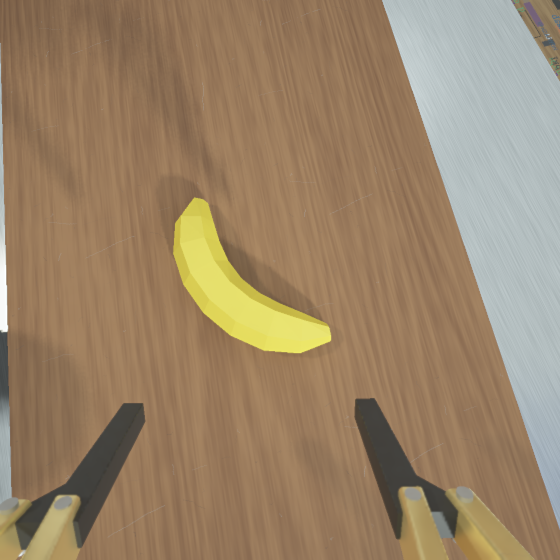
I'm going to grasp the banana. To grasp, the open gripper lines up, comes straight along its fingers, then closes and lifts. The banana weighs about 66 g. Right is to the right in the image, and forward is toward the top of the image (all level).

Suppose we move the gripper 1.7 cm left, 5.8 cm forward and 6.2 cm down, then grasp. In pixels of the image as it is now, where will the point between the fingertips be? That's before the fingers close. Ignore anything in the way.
(230, 303)

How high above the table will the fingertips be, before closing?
1.6 cm

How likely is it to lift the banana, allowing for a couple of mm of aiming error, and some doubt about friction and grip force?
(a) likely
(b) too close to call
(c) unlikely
b

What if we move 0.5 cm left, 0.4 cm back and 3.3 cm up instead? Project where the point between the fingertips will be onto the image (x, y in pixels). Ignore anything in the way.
(228, 429)

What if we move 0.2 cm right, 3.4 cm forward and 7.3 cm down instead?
(260, 344)

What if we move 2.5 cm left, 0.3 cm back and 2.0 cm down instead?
(198, 414)

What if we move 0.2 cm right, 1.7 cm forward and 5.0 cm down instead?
(259, 371)

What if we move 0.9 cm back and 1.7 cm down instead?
(251, 429)
